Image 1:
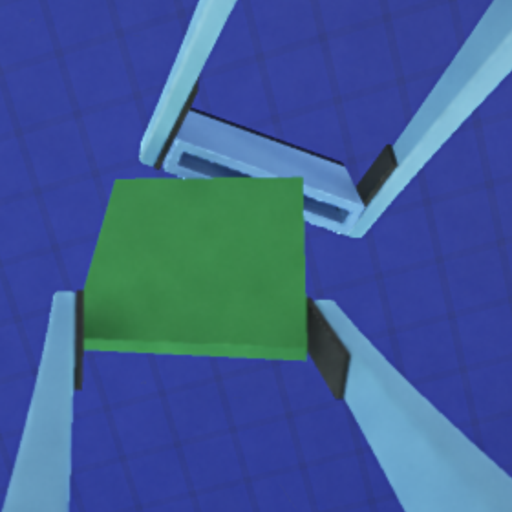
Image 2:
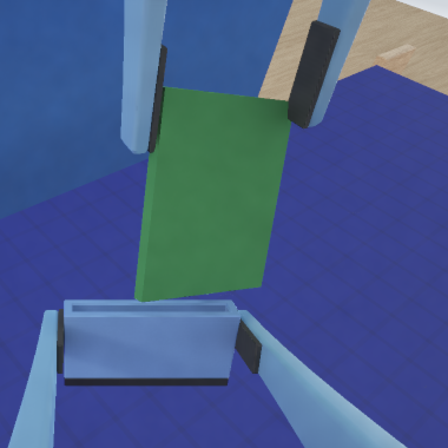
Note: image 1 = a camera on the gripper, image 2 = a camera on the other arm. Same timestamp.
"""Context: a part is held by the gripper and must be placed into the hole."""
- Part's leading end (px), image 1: [206, 183]
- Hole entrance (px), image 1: [264, 189]
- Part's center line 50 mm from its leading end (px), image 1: [190, 299]
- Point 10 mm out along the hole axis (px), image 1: [268, 204]
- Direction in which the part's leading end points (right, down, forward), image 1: [0.21, -0.65, 0.73]
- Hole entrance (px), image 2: [150, 307]
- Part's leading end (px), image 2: [201, 292]
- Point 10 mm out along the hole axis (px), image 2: [152, 283]
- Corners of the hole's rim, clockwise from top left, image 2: [72, 303], [226, 303], [229, 310], [72, 310]
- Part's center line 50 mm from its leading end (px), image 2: [222, 148]
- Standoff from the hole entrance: 5 mm
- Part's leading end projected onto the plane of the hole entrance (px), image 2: [199, 303]
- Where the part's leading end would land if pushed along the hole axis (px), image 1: [205, 176]
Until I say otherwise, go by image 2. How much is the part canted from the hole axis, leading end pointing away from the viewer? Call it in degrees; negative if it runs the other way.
-12
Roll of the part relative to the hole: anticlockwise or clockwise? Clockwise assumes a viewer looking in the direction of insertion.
Anticlockwise
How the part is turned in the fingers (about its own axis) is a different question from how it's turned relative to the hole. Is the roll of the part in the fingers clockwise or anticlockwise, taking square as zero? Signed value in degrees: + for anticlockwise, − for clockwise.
11
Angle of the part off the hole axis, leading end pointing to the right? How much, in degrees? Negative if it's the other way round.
-1
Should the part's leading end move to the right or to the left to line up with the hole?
Left
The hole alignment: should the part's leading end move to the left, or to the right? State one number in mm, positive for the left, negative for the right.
17
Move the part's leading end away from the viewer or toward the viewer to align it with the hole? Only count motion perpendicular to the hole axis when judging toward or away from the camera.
Toward
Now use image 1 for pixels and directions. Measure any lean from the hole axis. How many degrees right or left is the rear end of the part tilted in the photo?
9° left.
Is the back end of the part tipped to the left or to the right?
left
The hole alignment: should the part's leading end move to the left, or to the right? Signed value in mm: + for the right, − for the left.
16
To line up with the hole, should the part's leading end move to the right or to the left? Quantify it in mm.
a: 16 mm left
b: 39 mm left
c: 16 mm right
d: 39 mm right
c
